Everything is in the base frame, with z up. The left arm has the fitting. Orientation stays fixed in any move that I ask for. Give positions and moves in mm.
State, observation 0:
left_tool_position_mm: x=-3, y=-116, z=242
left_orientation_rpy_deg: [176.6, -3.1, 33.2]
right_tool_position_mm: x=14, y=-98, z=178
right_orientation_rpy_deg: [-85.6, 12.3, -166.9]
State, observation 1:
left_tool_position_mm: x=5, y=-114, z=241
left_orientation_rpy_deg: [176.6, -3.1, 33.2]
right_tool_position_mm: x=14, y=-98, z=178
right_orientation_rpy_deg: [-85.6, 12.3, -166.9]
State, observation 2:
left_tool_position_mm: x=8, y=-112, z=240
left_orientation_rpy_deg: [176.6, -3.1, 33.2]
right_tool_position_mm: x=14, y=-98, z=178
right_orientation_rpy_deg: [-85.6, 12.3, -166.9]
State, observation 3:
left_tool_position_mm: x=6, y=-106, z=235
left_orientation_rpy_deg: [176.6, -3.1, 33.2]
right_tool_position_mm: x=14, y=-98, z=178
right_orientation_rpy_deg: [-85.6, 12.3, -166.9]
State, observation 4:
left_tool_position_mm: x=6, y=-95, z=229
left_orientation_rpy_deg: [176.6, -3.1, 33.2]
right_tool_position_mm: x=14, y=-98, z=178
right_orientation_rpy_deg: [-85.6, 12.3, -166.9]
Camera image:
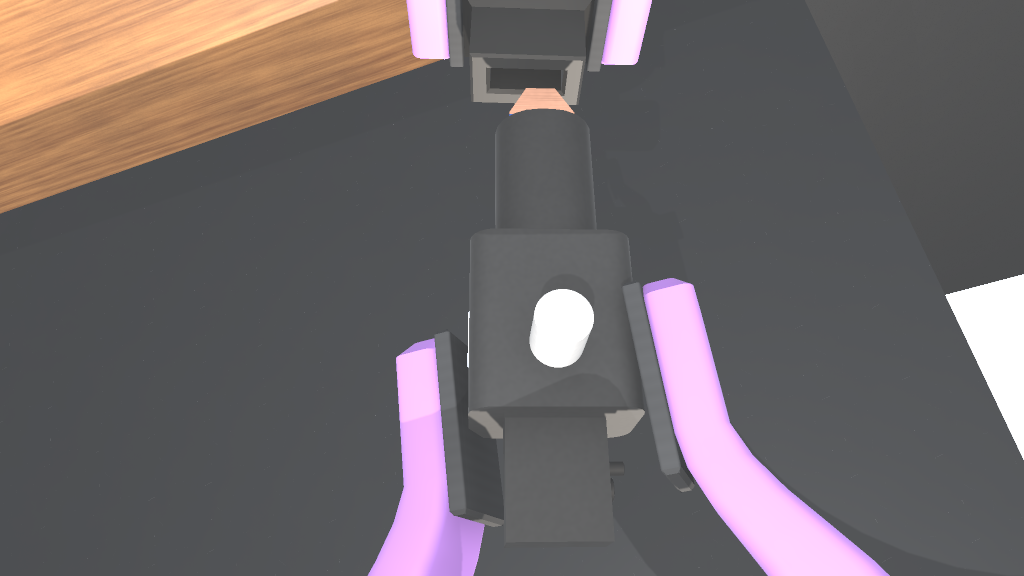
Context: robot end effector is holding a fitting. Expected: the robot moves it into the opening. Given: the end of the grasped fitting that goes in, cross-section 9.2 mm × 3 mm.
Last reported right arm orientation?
[-85.6, 12.3, -166.9]

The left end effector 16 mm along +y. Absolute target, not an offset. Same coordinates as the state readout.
x=6, y=-79, z=229

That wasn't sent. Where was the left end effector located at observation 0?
x=-3, y=-116, z=242

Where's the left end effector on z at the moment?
229 mm
